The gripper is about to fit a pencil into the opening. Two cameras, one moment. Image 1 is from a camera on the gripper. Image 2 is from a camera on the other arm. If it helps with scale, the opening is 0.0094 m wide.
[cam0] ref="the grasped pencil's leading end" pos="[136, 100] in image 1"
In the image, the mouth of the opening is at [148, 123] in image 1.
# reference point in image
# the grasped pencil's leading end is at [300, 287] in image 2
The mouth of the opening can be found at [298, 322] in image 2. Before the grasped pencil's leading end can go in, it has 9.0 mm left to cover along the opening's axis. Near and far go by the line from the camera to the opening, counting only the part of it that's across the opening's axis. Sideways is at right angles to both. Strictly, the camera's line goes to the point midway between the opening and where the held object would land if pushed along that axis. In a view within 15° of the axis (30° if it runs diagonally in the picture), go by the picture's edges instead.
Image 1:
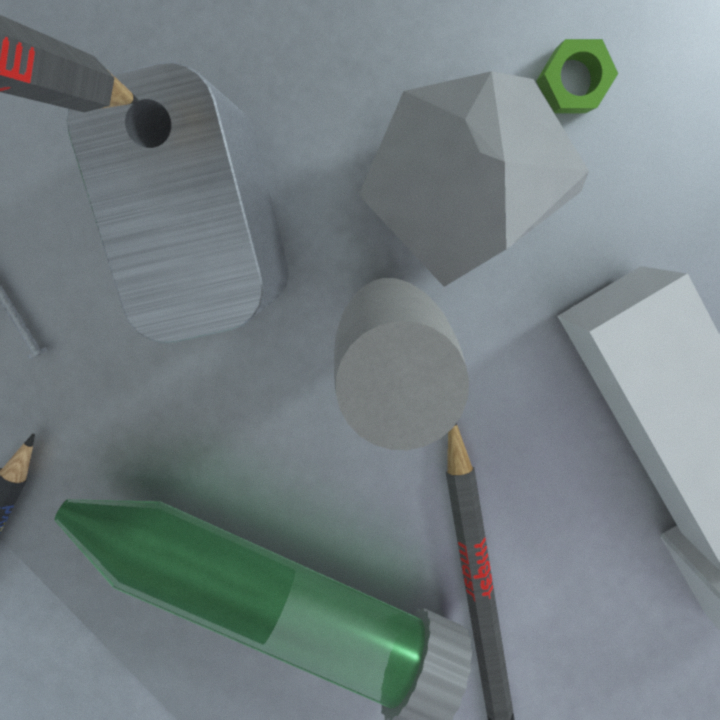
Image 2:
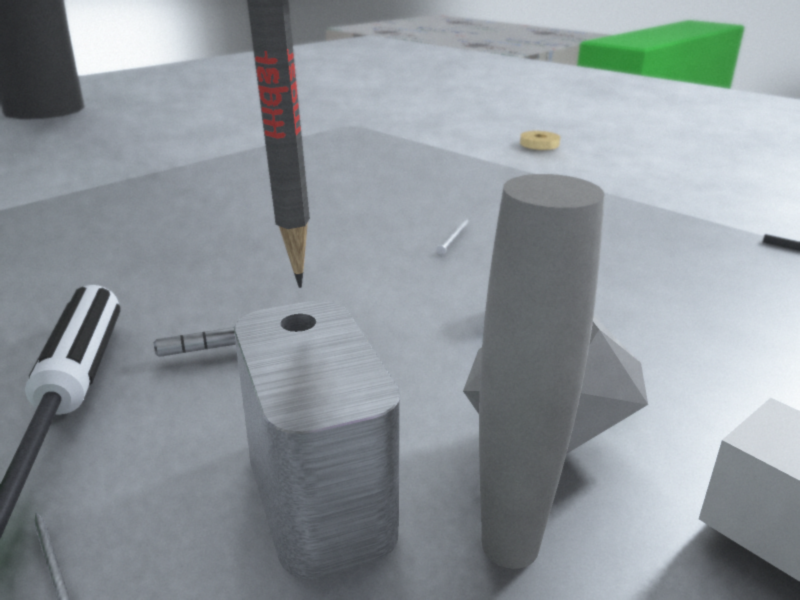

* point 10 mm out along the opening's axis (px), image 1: [129, 115]
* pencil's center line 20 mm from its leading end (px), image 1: [85, 83]
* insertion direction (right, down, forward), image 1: [0.00, -0.21, 0.98]
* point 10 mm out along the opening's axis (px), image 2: [295, 288]
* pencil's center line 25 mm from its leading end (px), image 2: [290, 197]
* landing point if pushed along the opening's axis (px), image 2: [302, 316]
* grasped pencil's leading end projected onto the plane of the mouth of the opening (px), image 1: [152, 109]
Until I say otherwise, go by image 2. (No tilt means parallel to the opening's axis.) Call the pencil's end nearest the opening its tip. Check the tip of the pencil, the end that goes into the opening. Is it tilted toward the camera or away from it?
Away from it
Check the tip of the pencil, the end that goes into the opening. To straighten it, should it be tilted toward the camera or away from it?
Toward the camera
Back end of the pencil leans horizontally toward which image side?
Left
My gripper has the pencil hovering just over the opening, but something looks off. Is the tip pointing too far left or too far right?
Too far right.
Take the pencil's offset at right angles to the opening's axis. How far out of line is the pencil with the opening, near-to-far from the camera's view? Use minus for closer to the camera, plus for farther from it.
+3 mm
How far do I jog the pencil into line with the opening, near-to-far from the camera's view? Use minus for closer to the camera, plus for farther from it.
-3 mm
